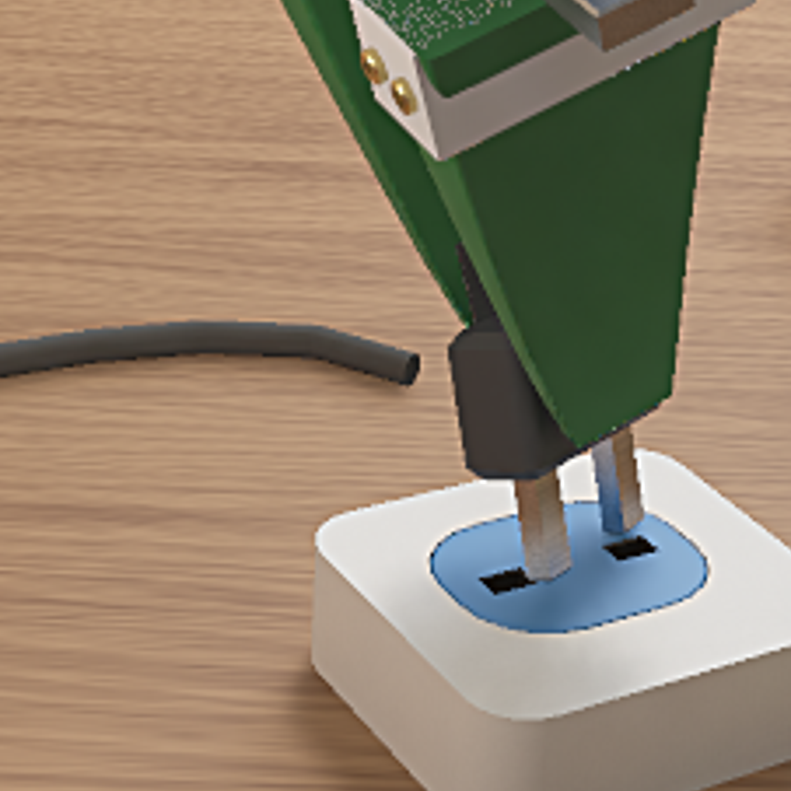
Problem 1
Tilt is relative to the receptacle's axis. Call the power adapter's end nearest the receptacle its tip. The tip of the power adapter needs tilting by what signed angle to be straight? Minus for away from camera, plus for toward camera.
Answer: -13°

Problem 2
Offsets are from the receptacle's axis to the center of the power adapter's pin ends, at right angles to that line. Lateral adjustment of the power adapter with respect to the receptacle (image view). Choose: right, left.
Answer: Left

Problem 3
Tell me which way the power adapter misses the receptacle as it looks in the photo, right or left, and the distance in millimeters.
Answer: Right, 2.6 millimeters

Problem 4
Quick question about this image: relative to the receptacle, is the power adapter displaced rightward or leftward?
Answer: It's displaced rightward.

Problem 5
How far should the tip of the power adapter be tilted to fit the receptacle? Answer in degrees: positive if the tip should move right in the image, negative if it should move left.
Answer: -13°

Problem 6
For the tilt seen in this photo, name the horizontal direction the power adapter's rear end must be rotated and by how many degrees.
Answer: Right, 13°
